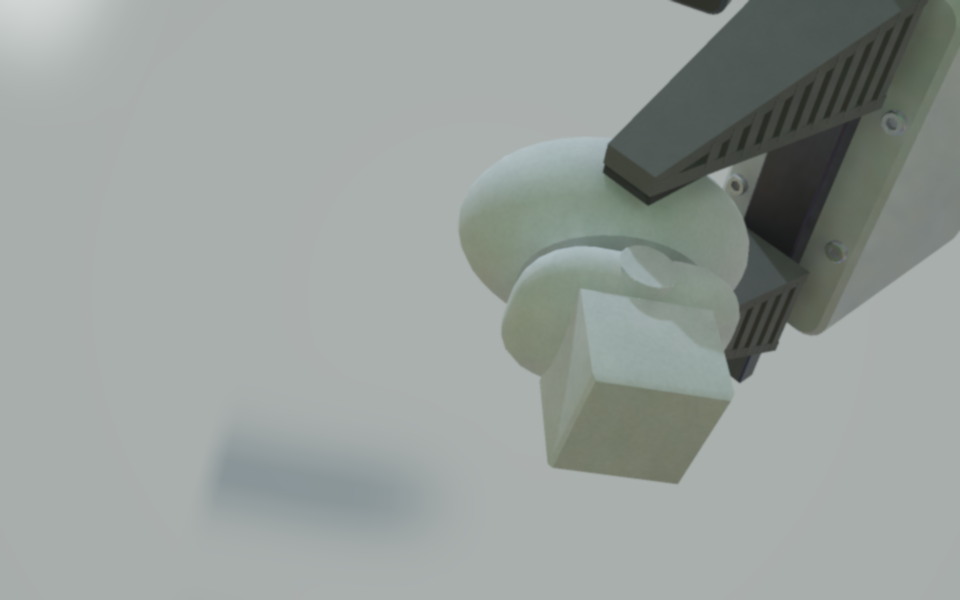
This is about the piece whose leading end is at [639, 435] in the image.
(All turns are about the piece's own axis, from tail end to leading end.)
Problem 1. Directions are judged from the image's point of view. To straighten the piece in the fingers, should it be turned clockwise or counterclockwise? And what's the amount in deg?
Counterclockwise, 8 degrees
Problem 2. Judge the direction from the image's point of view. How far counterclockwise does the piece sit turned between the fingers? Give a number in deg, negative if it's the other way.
-8
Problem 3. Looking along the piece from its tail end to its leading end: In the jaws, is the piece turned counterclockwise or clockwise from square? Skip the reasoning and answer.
Counterclockwise
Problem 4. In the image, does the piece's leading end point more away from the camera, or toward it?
Toward
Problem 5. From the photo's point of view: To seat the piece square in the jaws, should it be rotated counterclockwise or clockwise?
Counterclockwise
